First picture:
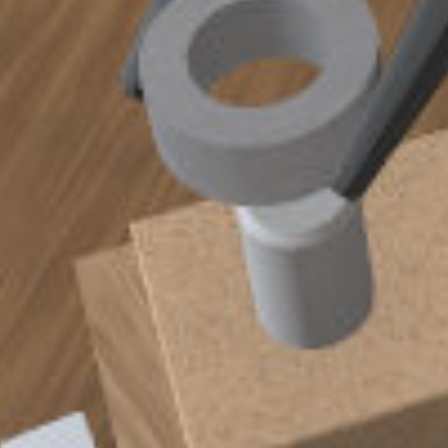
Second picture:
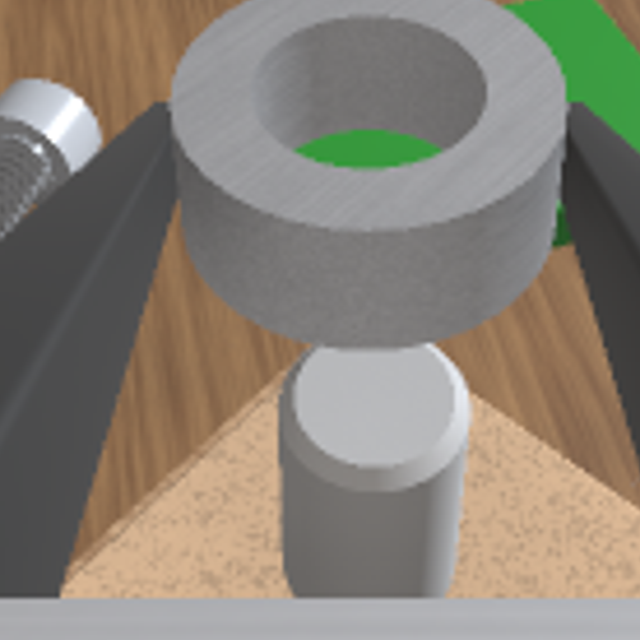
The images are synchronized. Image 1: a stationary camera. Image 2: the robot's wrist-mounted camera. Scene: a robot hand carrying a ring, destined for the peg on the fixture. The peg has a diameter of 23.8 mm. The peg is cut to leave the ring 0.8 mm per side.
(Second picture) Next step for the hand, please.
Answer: Tilt the ring's upper end 2 deg to the near side, pivoting on its bottom. Shift the ring 1 mm right and 5 mm to the near side. Then slide it straight on.
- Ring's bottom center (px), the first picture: (270, 111)
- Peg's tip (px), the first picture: (296, 190)
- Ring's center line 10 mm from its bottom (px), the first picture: (263, 76)
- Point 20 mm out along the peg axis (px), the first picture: (284, 122)
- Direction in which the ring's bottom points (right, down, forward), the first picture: [0.03, 0.74, 0.68]
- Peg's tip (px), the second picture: (374, 395)
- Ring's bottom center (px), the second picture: (368, 204)
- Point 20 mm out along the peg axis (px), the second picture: (378, 285)
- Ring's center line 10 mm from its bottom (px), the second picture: (368, 138)
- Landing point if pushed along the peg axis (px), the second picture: (363, 363)
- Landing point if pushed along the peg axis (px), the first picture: (288, 210)

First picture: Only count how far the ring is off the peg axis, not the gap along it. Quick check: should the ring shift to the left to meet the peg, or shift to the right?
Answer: It should shift to the right.
